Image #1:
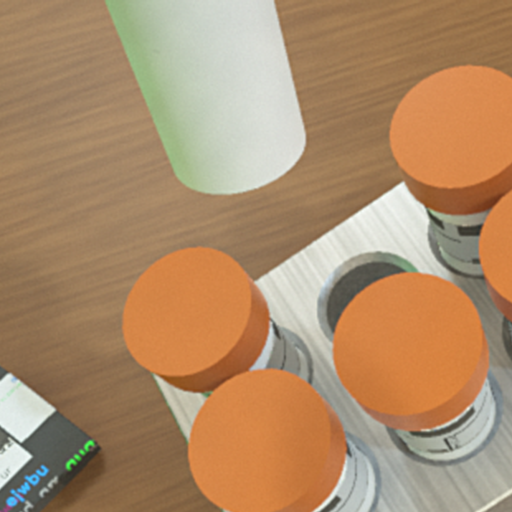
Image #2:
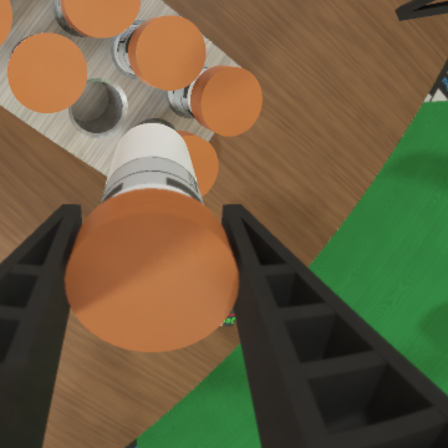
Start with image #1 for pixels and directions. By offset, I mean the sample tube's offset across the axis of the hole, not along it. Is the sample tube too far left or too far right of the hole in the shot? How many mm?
Left, 7 mm
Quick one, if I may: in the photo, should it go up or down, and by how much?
Up, 1 mm
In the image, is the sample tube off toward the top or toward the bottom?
Bottom
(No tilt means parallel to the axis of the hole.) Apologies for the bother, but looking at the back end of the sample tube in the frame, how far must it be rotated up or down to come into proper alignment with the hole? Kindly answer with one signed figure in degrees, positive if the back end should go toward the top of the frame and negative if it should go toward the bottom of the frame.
-18°
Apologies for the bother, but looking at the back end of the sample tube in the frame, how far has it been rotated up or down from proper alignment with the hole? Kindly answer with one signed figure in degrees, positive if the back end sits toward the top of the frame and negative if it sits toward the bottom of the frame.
+18°
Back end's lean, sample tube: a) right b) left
a
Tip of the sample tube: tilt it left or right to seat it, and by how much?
Right by 6°
